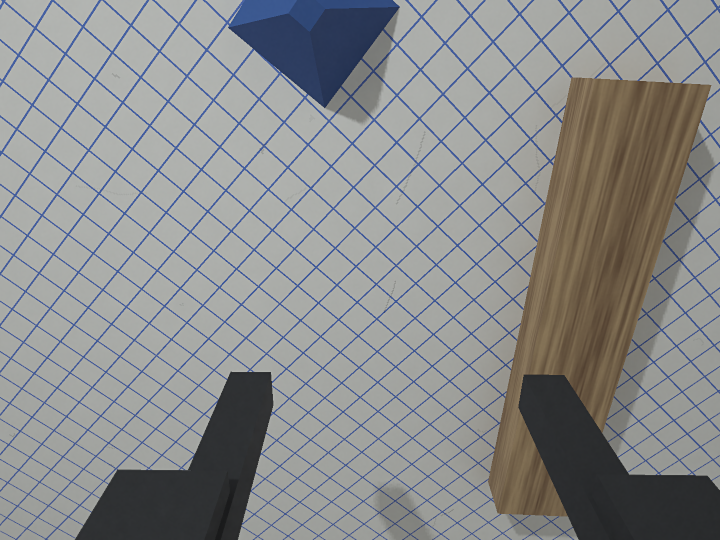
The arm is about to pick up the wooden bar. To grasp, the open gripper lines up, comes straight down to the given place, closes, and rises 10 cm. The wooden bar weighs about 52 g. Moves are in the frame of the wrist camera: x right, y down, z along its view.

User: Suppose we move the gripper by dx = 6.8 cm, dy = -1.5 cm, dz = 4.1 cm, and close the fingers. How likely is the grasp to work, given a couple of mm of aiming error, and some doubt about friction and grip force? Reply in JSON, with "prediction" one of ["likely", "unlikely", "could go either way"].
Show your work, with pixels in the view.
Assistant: Open fingertips: (482, 317) and (670, 319)
Their height above the table: 0.5 cm
Way in: clear.
The fingers overlap it by 1.2 cm from their tips.
Width at the pads: 3.2 cm
Once gripped, the pads press on it head-on.
Weight: about 52 g
Center of mass: (574, 328), 0.2 cm horizontally from the middle of where it's gripped
The pads can hold that.
Answer: {"prediction": "likely"}
